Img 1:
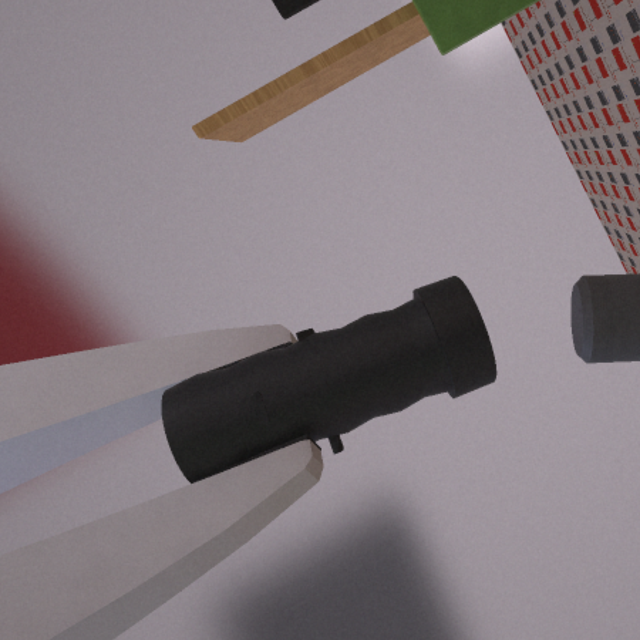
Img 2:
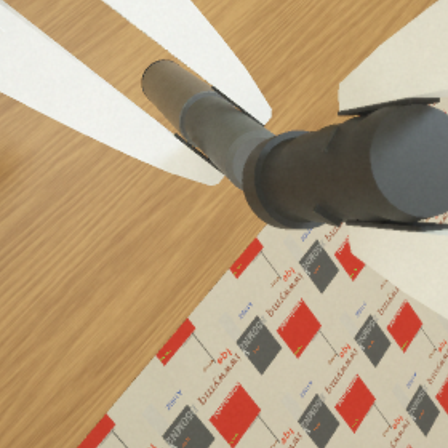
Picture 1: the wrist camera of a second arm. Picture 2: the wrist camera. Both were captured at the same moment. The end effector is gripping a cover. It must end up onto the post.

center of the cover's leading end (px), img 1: (473, 328)
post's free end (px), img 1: (576, 319)
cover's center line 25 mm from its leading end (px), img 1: (374, 366)
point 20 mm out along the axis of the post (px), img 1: (496, 322)
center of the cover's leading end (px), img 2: (286, 181)
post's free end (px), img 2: (258, 163)
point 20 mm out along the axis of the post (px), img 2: (280, 182)
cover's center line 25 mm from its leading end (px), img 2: (324, 175)
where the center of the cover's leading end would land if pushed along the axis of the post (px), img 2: (257, 157)
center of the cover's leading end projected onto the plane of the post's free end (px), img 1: (577, 324)

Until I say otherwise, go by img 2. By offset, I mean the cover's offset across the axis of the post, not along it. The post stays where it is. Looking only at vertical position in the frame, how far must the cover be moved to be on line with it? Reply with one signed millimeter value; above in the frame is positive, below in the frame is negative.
-2.0 mm

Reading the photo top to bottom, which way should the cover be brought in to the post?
Toward the bottom

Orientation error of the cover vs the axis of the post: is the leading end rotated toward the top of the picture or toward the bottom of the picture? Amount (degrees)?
21.9° down

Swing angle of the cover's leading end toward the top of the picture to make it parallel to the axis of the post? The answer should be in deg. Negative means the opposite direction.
+21.9

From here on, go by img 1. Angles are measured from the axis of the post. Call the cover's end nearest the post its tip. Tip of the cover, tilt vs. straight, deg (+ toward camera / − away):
-12.7°

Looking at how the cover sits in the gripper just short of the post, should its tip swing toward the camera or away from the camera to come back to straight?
Its tip should swing 12.7° toward the camera.
